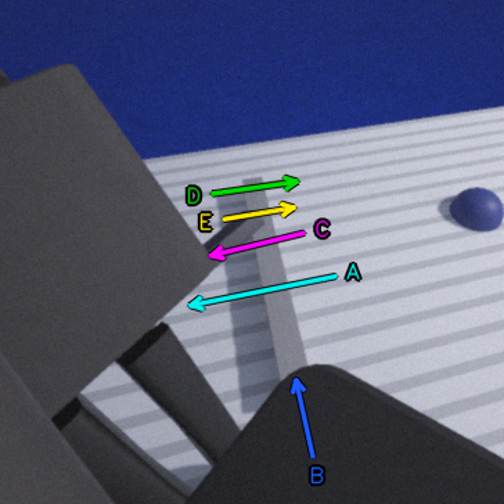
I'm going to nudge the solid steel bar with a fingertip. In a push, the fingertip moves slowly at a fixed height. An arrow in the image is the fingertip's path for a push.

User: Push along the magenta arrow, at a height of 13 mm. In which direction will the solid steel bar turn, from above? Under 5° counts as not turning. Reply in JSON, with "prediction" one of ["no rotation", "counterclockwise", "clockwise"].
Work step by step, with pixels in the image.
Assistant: The push goes from (303, 233) to (211, 255).
In the image, it goes mostly left.
The center of mass is at (271, 270).
The push's line passes above the center of mass.
Pushing left, above the center of mass, turns it counterclockwise.
Answer: {"prediction": "counterclockwise"}
